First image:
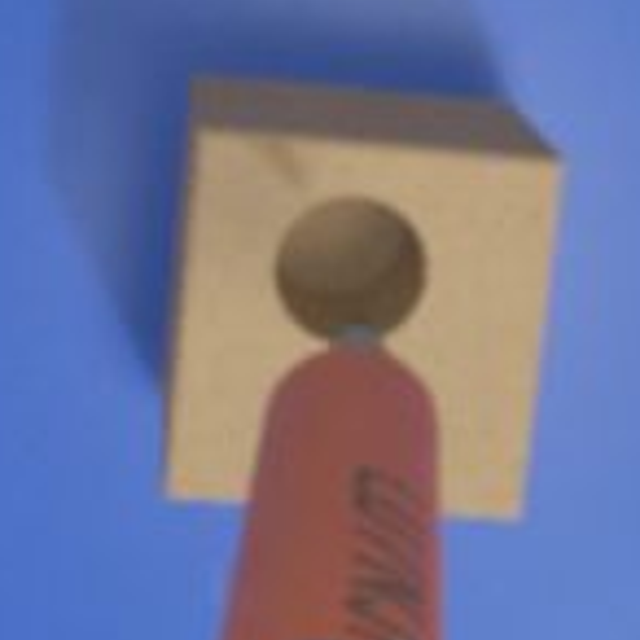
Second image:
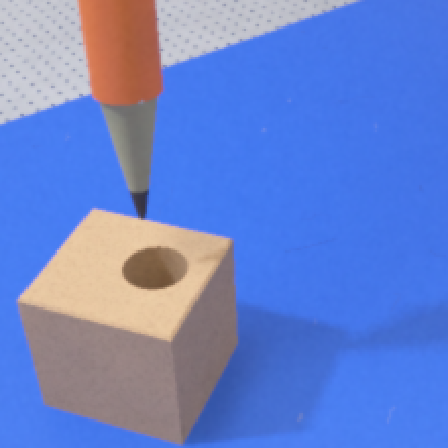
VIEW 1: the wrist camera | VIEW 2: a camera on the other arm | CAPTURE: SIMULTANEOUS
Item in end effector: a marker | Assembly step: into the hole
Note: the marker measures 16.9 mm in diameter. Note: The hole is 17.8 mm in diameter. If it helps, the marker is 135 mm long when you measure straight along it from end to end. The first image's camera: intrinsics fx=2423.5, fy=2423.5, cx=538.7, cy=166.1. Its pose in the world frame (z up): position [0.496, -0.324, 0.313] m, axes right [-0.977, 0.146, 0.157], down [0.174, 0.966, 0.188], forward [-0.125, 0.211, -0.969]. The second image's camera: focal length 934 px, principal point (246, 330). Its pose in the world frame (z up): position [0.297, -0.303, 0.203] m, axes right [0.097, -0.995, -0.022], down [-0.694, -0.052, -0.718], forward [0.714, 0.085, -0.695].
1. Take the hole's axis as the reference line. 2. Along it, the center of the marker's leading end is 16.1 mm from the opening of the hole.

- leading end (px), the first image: (360, 324)
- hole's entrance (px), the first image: (351, 271)
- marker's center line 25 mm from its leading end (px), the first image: (353, 398)
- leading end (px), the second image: (142, 217)
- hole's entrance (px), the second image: (155, 267)
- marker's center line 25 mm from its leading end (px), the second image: (131, 127)
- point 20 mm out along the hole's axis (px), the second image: (148, 207)
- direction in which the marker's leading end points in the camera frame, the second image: [0.03, 0.80, 0.61]
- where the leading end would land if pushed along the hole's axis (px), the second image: (148, 265)
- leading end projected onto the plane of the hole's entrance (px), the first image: (348, 289)

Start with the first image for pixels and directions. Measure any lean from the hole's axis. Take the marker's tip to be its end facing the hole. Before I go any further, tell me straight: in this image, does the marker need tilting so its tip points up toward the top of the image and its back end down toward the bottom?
No

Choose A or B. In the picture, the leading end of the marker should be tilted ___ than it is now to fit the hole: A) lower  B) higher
A

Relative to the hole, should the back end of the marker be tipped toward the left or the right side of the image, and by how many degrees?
Toward the right side, 6 degrees

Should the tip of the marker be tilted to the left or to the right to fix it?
The tip should be tilted to the left.

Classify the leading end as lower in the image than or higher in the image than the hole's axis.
lower

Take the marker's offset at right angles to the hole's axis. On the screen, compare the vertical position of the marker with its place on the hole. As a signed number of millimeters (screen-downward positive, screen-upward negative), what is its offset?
+2 mm

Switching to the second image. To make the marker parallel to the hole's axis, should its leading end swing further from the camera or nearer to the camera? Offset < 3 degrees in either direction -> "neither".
further

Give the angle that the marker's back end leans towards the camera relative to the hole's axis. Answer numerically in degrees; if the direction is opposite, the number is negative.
-7
